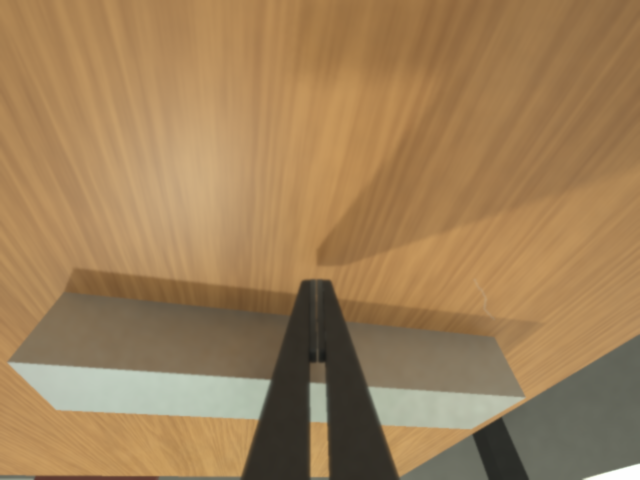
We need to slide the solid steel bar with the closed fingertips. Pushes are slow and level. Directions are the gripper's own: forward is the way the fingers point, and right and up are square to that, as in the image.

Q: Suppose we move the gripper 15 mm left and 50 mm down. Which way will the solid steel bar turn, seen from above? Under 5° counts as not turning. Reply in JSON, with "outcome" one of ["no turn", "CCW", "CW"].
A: {"outcome": "CCW"}

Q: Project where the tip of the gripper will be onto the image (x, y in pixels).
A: (283, 359)

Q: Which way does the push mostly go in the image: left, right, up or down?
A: down

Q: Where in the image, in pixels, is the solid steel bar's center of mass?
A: (295, 370)

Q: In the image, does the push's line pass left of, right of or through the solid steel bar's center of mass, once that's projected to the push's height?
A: Left of it
